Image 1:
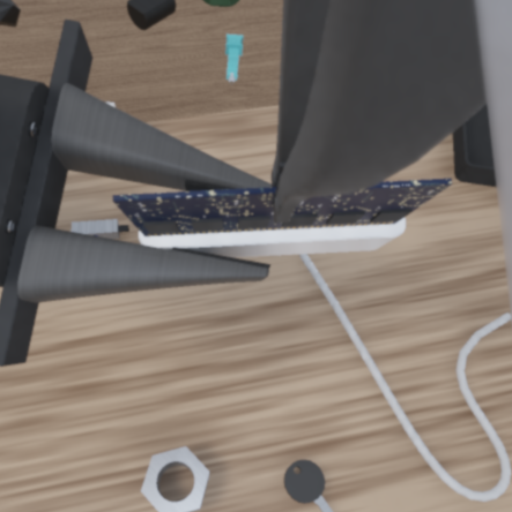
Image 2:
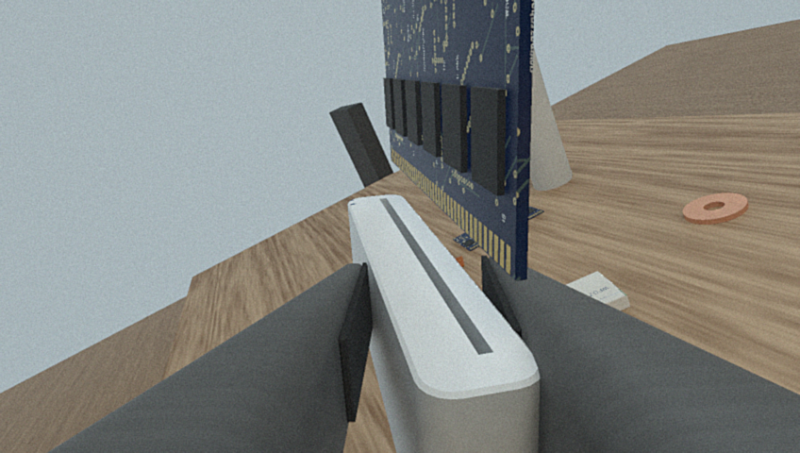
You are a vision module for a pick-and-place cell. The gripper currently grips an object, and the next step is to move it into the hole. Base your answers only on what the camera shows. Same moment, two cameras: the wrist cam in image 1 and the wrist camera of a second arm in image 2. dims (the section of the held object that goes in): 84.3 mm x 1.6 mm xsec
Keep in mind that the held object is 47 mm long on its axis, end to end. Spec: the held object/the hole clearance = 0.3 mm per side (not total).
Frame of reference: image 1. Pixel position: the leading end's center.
x=269, y=228
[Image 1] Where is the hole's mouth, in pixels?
x=276, y=225
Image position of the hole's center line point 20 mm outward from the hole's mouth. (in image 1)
x=281, y=212
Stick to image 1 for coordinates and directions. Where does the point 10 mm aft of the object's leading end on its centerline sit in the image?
x=272, y=221
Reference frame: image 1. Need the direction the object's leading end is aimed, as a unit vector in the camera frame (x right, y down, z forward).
[0.00, 0.12, 0.99]
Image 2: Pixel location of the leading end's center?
x=432, y=197
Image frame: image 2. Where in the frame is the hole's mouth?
x=415, y=246
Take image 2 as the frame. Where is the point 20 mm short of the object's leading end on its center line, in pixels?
x=428, y=93
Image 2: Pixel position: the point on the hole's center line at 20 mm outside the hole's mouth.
x=410, y=152
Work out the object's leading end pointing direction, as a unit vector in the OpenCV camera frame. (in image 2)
[0.05, 0.95, 0.31]
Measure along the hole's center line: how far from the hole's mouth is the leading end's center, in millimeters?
11.3 mm
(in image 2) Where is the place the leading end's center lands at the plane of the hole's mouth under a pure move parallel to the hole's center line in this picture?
x=434, y=250
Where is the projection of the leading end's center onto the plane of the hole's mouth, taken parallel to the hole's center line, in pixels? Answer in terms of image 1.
x=267, y=234
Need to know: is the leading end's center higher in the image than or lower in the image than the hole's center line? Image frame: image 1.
Lower
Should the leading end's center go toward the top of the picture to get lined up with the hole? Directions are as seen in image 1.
Yes
